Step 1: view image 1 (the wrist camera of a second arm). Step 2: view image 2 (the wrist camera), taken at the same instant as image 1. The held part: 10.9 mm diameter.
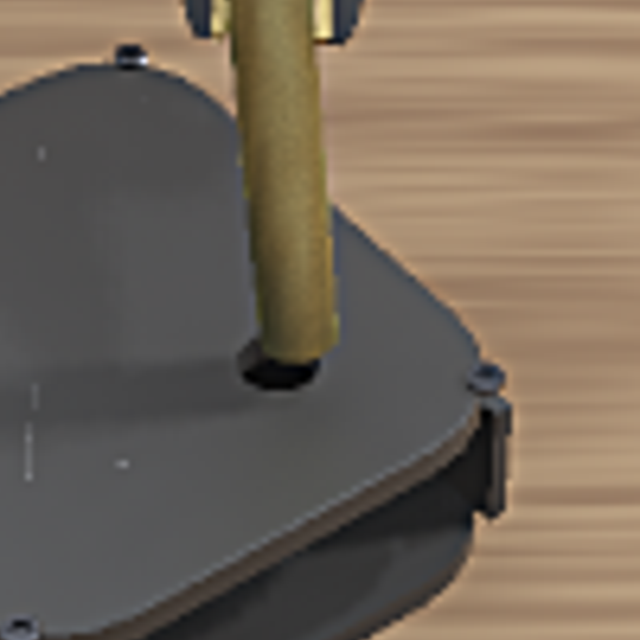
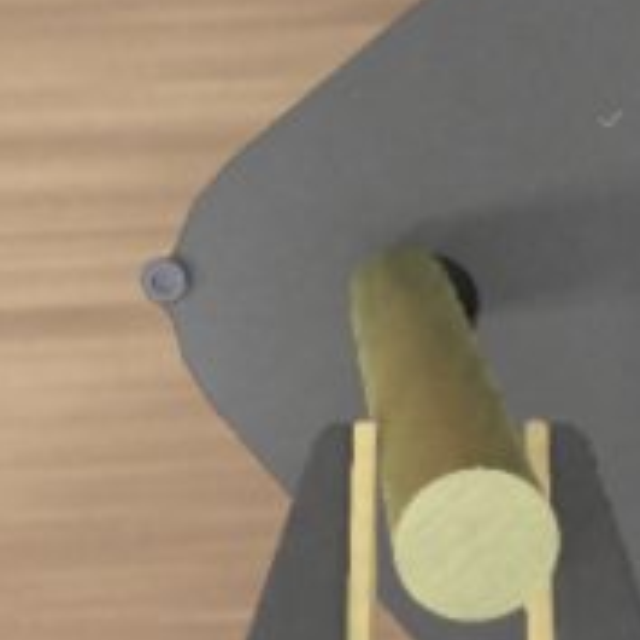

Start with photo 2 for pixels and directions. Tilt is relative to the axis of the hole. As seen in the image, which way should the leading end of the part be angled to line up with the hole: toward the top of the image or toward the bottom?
bottom
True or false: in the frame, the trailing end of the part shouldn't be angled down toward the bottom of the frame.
True
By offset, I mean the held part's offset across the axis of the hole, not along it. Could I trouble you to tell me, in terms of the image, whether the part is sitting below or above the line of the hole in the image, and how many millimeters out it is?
Above, 2.0 mm
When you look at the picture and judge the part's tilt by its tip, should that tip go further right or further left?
The tip should go further right.
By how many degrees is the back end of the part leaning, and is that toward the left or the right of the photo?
4°, toward the right.
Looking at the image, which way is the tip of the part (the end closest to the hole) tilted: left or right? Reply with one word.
left
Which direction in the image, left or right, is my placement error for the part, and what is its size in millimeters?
Left, 3.0 mm
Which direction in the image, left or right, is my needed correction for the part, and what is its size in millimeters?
Right, 3.0 mm
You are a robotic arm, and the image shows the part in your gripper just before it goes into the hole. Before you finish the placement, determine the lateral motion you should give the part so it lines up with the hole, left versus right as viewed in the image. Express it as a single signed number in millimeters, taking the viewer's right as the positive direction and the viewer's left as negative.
+3.0 mm
